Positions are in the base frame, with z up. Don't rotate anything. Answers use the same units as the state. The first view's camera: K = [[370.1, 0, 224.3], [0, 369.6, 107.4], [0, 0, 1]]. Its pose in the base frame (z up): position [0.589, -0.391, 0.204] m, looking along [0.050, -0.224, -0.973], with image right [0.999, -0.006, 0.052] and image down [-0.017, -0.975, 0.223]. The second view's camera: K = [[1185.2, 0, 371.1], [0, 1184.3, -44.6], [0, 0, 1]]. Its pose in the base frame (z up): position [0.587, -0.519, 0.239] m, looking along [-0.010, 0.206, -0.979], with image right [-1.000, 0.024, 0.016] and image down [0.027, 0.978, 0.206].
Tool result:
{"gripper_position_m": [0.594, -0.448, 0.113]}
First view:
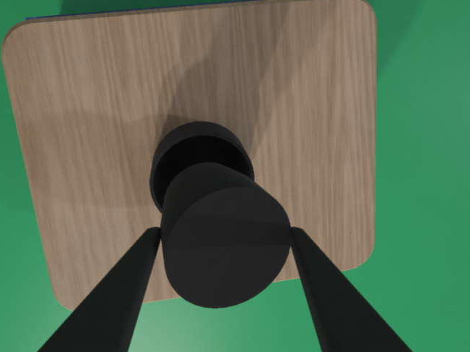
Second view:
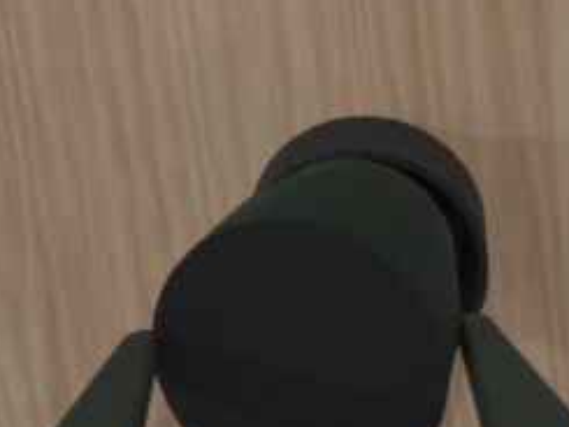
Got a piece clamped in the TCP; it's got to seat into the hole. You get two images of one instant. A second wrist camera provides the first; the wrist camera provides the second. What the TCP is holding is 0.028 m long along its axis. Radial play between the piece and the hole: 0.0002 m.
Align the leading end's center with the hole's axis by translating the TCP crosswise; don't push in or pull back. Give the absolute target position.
[0.594, -0.443, 0.113]
